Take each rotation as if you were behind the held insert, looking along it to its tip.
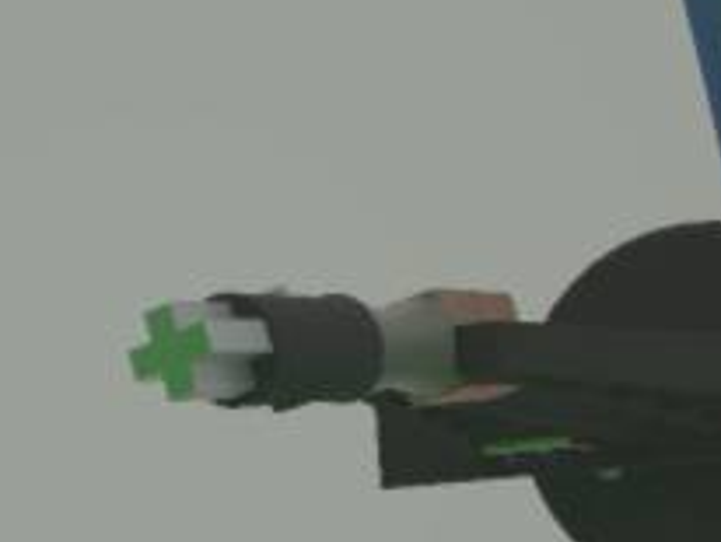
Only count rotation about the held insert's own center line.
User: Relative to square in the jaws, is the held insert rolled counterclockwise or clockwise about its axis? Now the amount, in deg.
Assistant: Clockwise, 12 deg

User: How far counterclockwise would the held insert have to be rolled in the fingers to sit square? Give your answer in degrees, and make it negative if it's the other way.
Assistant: +12
